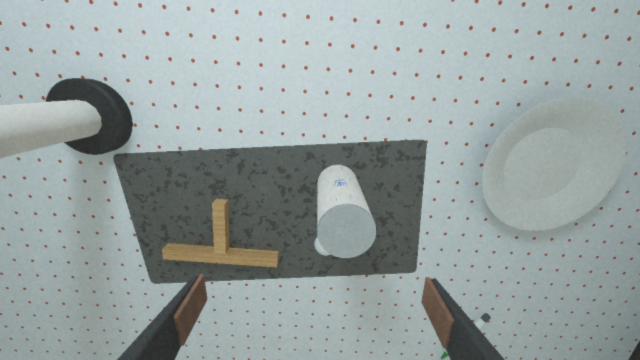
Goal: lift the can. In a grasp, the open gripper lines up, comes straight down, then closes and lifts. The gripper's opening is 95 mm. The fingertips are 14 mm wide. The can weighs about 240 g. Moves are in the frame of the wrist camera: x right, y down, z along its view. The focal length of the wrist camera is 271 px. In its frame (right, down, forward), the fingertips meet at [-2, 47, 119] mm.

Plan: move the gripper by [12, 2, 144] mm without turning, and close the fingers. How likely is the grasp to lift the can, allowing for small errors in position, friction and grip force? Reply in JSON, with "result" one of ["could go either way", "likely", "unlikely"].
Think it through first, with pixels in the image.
Open fingertips: [280, 230] and [378, 231]
Their height above the table: 117 mm
Way in: clear.
The fingers overlap it by 17 mm from their tips.
Width at the pads: 54 mm
Once gripped, the pads press on it about 5° from head-on.
Weight: about 240 g
Center of mass: [340, 202], 8 mm horizontally from the middle of where it's gripped
The pads can hold that.
Answer: {"result": "likely"}

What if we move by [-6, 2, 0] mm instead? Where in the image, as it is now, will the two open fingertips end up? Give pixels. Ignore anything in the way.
[193, 291] and [410, 294]
